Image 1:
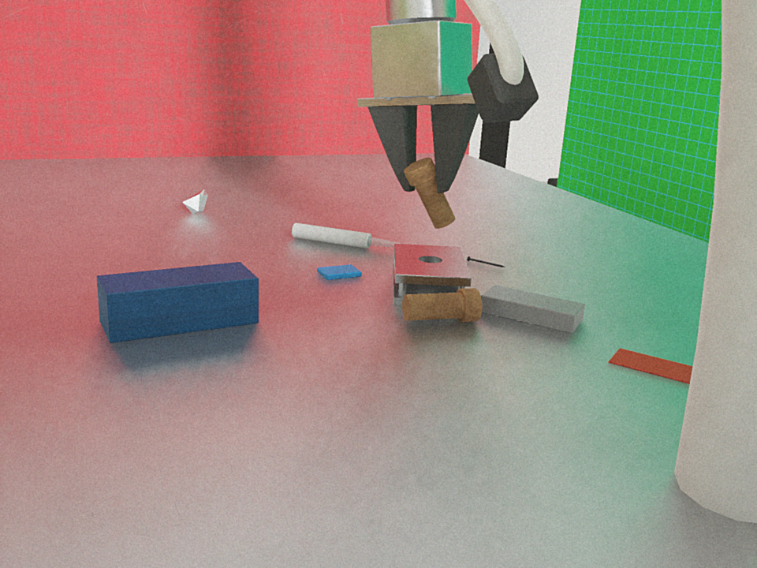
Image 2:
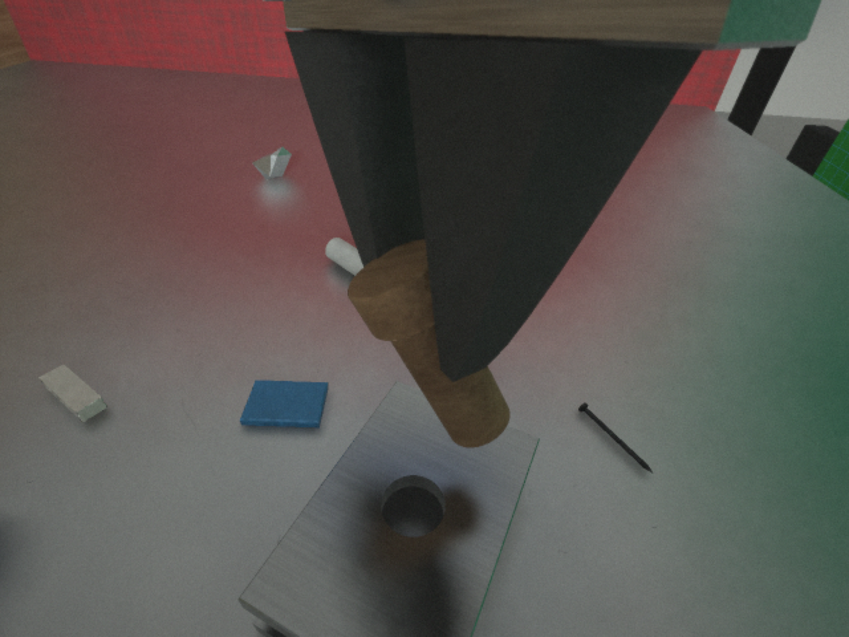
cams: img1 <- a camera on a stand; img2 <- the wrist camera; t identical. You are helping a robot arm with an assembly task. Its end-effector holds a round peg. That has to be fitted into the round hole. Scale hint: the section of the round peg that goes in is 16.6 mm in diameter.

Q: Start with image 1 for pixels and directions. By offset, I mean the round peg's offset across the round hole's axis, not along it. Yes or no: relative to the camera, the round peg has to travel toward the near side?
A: Yes
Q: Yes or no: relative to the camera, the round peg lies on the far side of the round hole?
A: Yes
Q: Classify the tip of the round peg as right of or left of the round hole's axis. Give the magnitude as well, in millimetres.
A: 8.2 mm right
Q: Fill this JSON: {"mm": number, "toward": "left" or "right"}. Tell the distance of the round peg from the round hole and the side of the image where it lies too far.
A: {"mm": 8.2, "toward": "right"}
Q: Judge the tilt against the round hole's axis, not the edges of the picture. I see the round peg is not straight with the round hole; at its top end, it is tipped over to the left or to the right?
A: It is tipped to the left.
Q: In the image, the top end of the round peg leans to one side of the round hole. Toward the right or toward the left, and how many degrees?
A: Toward the left, 28.3°
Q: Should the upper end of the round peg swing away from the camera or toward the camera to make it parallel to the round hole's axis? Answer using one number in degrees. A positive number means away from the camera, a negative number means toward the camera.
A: 8.3
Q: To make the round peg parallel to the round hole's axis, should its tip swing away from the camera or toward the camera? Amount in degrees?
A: 8.3° toward
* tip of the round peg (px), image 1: [444, 222]
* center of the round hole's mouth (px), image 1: [430, 259]
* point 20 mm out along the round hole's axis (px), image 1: [432, 232]
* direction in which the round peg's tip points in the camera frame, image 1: [0.43, 0.82, 0.37]
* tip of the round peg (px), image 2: [478, 420]
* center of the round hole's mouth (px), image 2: [413, 504]
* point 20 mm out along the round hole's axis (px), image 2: [415, 462]
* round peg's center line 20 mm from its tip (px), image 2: [446, 363]
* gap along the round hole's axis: 23.2 mm
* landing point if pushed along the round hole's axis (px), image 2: [468, 470]
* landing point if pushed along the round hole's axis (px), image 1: [442, 253]
